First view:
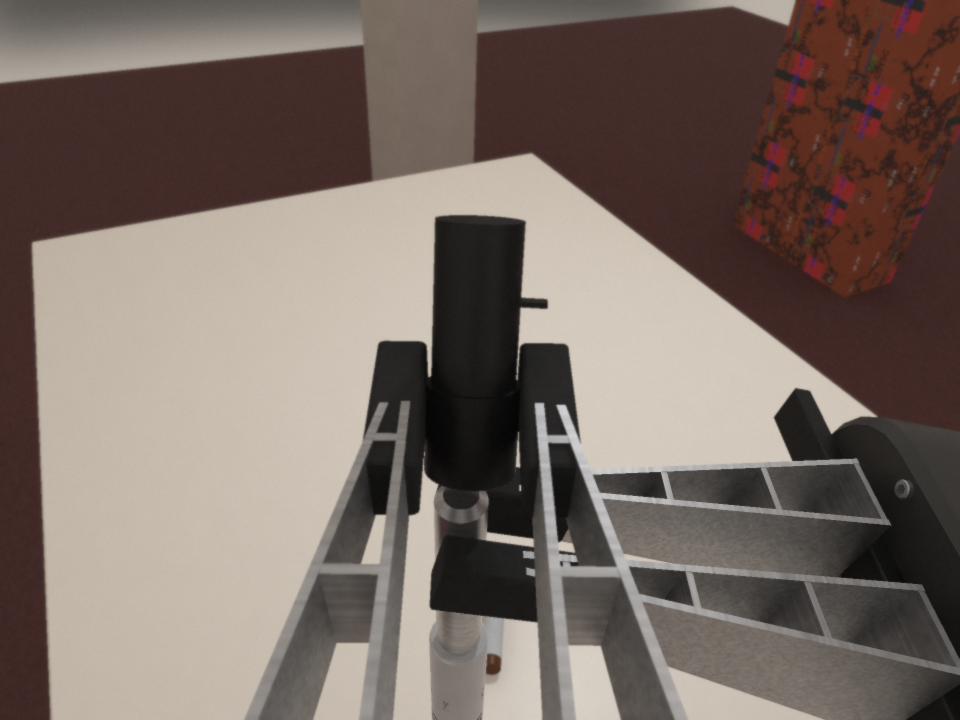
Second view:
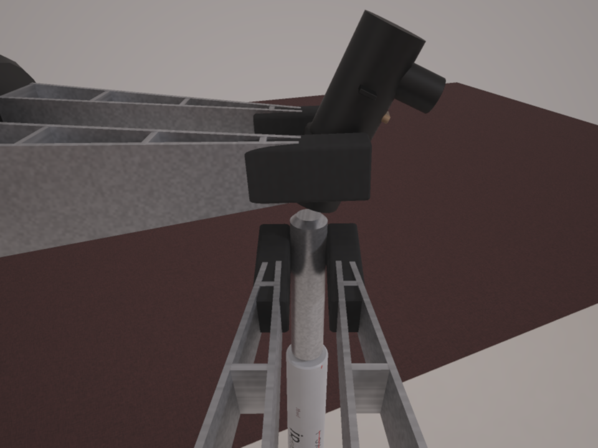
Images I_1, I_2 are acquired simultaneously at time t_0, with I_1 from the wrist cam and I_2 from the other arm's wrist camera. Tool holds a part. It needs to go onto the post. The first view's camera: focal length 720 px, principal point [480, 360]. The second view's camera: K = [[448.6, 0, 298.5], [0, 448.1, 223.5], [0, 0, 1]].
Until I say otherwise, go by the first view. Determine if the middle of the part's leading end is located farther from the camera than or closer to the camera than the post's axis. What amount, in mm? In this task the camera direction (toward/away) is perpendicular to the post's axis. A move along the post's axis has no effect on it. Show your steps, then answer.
The first view: leading end at [469, 470], post at [461, 494]
The second view: leading end at [309, 194], post at [308, 214]
Let g be the gap along the axis, d the offset away from the first view's camera, and s the offset to the right in the first view
s ≈ 1.7 mm
In the first view it looks 4.9 mm out along the axis: 0.63 g + 0.78 d - 0.01 s = 4.9
In the second view it looks 6.1 mm out along the axis: 0.88 g - 0.48 s = 6.1
Solving: g = 7.9 mm, d = 0.0 mm
Final answer: 0.0 mm
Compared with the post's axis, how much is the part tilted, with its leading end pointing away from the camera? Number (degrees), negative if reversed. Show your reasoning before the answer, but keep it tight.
If it were straight, the part would be seen about 41° from end-on
It's seen about 65° from end-on
Its tail end leans 65 - 41 = 24° farther from the camera, so its leading end points closer to the camera
Final answer: -24
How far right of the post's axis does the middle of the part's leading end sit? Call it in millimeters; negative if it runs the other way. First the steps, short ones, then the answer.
Leading end at [469, 470], post at [461, 494]
Gap along the axis ≈ 7.8 mm
Pushed straight on, it lands at [469, 495]
Its miss has a component of 7.8 px right
Scale that way ≈ 4.66 px/mm
Offset = 7.8 / 4.66 = 1.7 mm
Final answer: 1.7
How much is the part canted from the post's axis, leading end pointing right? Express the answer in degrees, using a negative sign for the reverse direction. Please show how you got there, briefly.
Leading end at [469, 470]
50 mm back along its center line: [480, 227]
If it were straight, that would be at [475, 267]
The difference has a component of 4.2 px right
At about 5.71 px/mm, that's 4.2 / 5.71 = 0.7 mm
Its tail end leans asin(0.7 / 50) = 1° that way, so its leading end points left
Final answer: -1
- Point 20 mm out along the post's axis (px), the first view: [462, 429]
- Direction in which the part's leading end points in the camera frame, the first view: [-0.04, 0.96, 0.29]
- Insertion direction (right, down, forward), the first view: [-0.03, 0.76, 0.65]
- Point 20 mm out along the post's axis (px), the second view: [309, 154]
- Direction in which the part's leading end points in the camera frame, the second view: [-0.40, 0.78, 0.47]
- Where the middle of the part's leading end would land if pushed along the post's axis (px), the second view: [308, 217]
